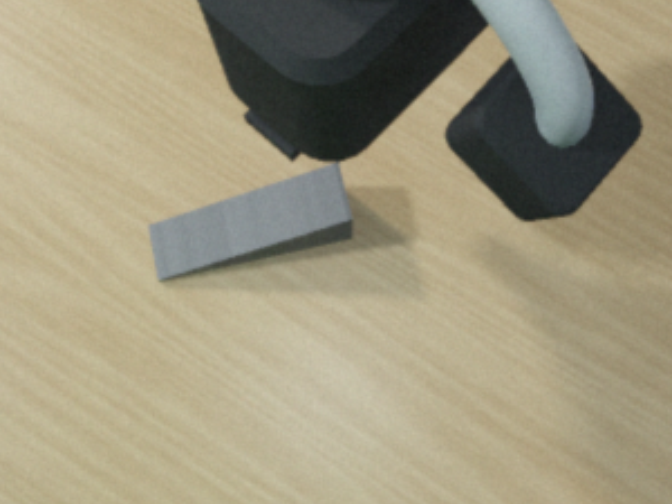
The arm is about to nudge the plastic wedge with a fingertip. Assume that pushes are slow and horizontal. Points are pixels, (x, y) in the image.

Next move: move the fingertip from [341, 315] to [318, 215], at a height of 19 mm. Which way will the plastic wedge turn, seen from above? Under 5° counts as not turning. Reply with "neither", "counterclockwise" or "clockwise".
counterclockwise
